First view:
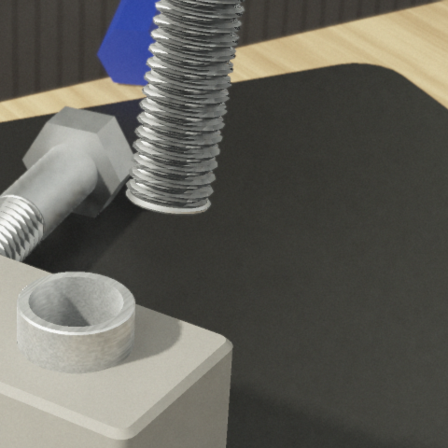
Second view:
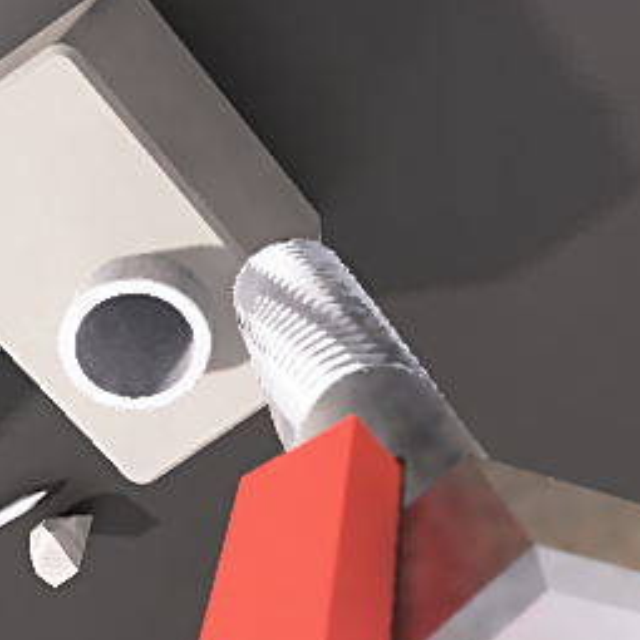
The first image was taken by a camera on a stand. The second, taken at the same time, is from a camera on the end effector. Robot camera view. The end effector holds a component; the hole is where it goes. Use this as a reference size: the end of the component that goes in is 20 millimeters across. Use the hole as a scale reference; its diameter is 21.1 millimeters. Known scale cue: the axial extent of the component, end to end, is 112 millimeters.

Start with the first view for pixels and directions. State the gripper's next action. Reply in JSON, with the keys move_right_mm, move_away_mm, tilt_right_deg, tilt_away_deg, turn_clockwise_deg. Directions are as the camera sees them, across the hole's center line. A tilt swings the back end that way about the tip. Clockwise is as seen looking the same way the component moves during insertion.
{"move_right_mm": -20.0, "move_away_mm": -24.7, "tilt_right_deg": -7, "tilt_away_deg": -11, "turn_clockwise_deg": 0}

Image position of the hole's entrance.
x=76, y=301

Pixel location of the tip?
x=167, y=201

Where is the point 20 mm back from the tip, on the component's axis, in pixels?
x=181, y=117

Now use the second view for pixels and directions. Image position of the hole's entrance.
x=135, y=346

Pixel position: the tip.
x=291, y=293

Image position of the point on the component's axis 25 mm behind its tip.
x=320, y=346

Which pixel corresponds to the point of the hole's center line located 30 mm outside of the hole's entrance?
x=106, y=442

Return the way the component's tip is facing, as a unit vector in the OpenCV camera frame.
[-0.31, -0.15, 0.94]

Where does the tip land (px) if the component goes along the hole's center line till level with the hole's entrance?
x=291, y=262

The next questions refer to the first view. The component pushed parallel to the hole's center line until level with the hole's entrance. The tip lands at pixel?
x=165, y=247

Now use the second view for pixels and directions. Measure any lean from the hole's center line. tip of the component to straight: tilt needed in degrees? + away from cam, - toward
-8.9°

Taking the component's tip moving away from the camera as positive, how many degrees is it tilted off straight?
8.9°

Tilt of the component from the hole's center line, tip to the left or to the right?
Left

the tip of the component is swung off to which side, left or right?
left
